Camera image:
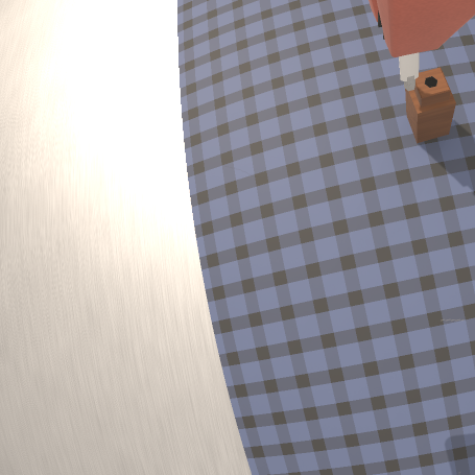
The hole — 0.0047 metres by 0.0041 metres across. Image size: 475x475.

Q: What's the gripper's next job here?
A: Move the gripped component 0.7 cm right and 0.2 cm away from the camera. Then push it straight in.
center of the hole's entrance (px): [431, 82]
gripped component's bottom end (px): [409, 86]
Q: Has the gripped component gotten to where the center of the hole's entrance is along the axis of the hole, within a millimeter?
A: yes
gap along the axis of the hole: 0.0 cm
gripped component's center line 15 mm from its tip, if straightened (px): [409, 65]
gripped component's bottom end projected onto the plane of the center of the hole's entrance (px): [409, 86]
